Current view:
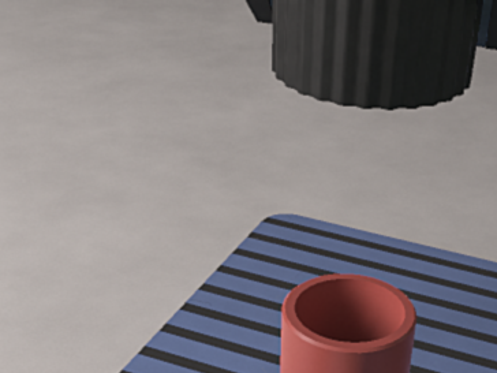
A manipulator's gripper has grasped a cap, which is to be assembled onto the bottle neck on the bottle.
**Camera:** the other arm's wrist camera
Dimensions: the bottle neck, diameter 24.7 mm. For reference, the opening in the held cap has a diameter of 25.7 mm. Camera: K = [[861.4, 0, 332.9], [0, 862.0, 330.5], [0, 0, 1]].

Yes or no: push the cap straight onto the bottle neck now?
Yes. It's lined up and straight, so push it straight on.
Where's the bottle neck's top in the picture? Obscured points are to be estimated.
(349, 309)
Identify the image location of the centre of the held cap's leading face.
(371, 71)
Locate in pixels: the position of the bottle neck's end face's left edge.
(285, 303)
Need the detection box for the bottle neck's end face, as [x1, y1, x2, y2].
[285, 273, 414, 348]
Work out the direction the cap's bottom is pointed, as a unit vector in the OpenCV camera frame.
[-0.06, 0.80, 0.59]
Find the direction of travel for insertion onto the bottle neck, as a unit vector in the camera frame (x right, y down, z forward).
[-0.06, 0.80, 0.59]
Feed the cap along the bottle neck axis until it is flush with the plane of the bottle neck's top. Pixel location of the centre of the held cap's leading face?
(351, 308)
